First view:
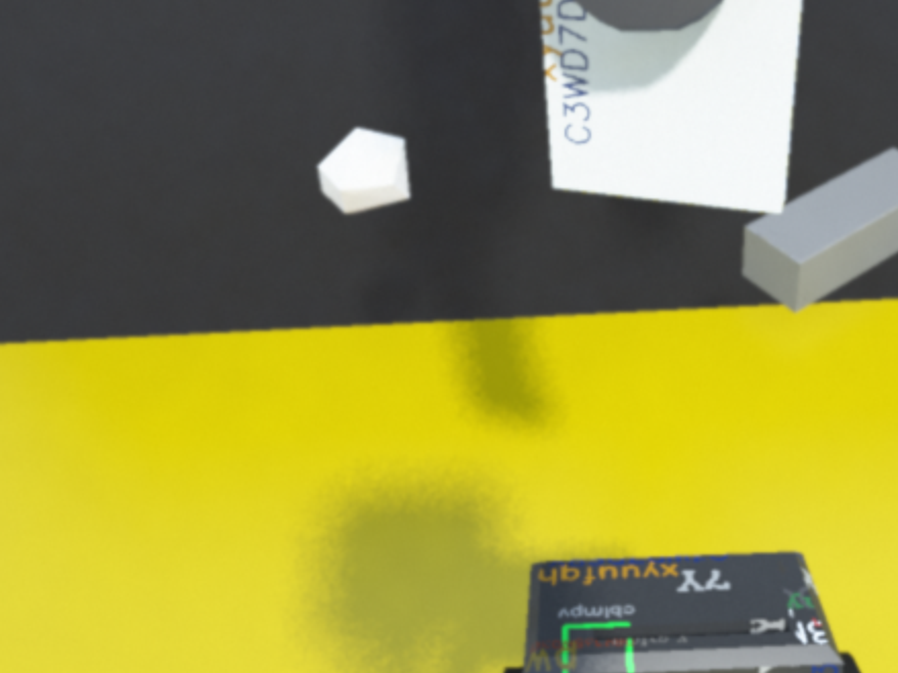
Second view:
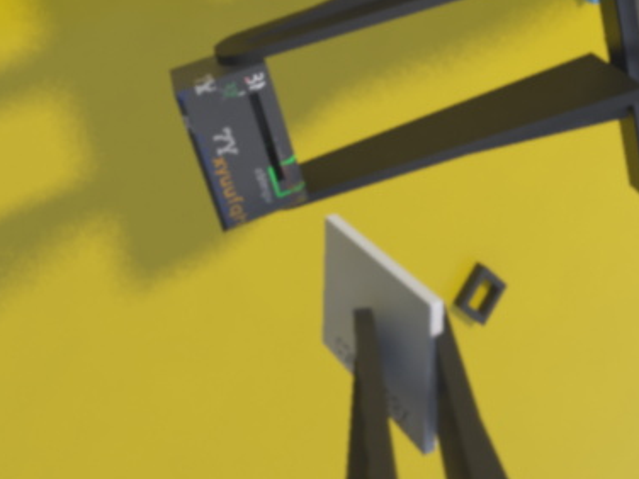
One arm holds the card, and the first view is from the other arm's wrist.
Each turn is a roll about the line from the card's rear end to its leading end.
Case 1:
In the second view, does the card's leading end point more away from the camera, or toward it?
Away
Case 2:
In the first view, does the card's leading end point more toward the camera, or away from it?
Away
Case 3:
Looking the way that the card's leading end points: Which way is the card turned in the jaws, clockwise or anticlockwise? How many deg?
Clockwise, 5 degrees
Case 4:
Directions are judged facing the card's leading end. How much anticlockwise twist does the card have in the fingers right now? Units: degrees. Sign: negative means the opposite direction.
5
